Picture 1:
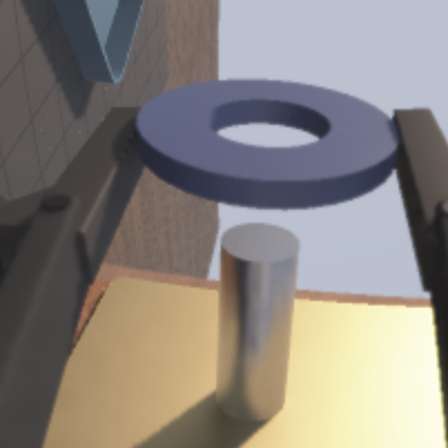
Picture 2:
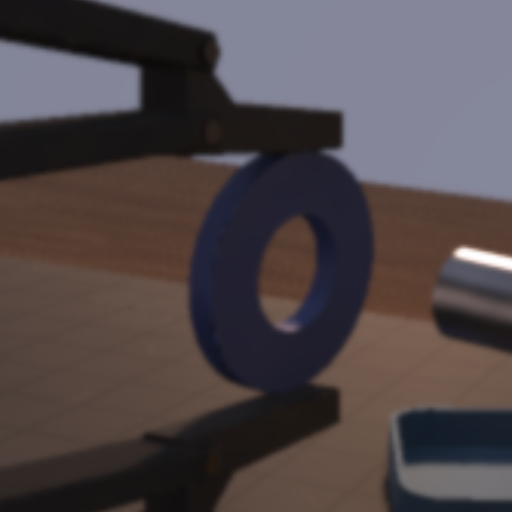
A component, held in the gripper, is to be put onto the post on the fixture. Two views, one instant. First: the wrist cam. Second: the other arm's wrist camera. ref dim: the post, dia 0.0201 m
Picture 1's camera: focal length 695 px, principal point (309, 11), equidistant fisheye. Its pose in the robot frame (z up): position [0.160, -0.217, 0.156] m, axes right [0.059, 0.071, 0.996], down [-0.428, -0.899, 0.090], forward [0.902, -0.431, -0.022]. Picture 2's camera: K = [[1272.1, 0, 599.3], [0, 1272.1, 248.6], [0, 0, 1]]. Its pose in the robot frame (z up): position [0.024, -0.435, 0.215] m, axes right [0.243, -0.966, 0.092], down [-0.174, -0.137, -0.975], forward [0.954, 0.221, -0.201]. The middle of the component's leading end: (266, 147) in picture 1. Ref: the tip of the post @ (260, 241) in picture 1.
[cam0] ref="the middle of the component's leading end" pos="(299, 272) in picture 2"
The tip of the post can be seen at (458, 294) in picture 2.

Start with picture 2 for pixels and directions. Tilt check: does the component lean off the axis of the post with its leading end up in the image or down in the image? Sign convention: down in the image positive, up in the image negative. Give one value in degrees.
-1
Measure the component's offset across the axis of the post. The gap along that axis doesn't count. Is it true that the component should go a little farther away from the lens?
Yes
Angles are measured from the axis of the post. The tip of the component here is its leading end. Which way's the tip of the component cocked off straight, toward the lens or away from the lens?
Away
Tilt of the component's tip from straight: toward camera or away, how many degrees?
Away, 2°
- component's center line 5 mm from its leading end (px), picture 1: (268, 126)
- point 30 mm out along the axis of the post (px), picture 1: (267, 132)
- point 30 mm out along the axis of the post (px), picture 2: (353, 269)
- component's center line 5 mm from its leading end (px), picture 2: (282, 268)
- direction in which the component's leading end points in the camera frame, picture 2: [0.89, 0.17, -0.43]
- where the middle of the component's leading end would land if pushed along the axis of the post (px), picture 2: (416, 301)
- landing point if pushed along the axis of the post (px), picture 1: (258, 274)
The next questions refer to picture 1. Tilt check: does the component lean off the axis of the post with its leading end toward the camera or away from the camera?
away
